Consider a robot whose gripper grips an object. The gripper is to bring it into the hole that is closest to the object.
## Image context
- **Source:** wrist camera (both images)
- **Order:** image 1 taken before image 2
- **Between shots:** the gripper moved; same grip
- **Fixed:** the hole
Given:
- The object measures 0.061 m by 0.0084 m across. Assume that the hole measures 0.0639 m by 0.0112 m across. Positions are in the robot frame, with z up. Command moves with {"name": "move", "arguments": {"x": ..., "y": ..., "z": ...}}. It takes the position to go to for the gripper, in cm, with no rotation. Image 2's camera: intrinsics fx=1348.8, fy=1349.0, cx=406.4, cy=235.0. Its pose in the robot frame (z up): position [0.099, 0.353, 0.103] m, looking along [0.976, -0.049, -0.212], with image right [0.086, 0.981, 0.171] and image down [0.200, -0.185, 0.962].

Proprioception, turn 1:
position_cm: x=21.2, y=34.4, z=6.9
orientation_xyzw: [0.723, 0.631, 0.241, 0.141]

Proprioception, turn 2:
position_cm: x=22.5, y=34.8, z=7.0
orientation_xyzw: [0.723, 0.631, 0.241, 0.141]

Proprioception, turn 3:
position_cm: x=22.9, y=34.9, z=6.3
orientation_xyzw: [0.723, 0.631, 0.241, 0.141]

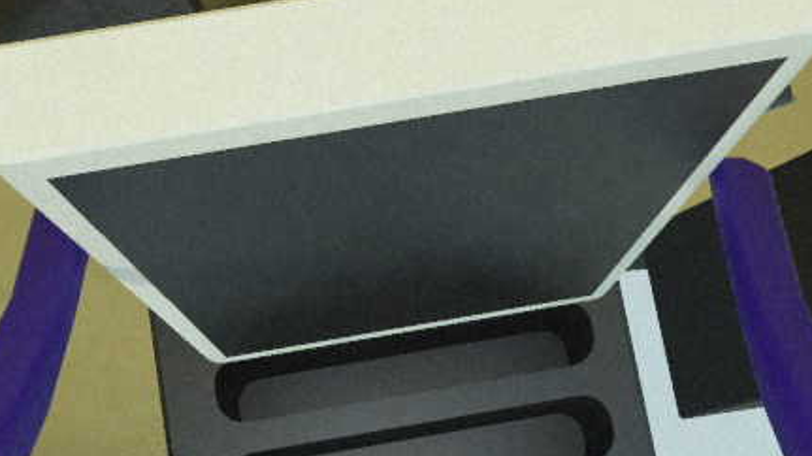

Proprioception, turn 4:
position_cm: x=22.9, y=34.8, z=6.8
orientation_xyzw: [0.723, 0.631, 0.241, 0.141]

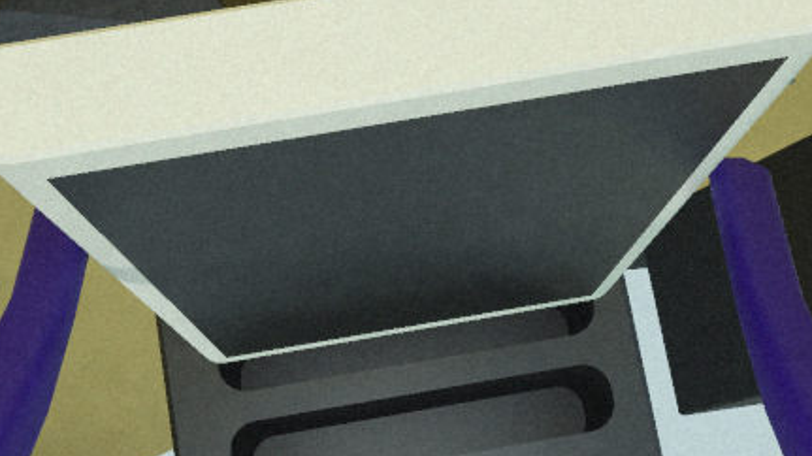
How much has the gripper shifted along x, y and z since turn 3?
x=0.0, y=-0.1, z=0.5
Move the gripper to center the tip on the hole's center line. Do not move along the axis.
{"name": "move", "arguments": {"x": 22.9, "y": 34.8, "z": 6.8}}
